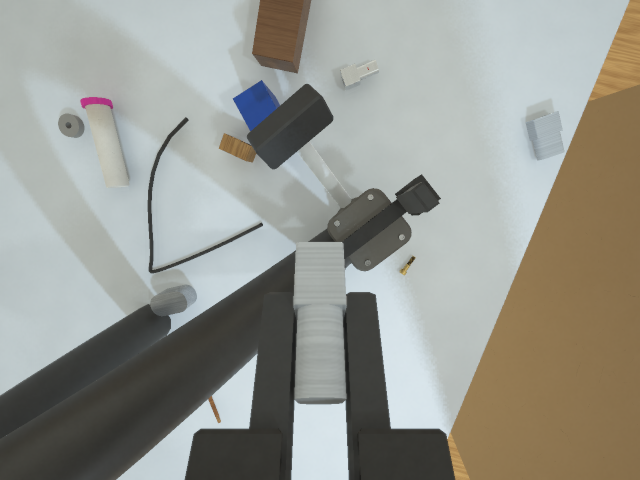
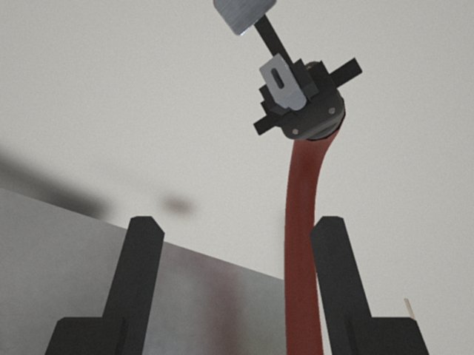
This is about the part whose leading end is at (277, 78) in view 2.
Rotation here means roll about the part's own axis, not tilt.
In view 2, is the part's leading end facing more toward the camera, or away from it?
toward
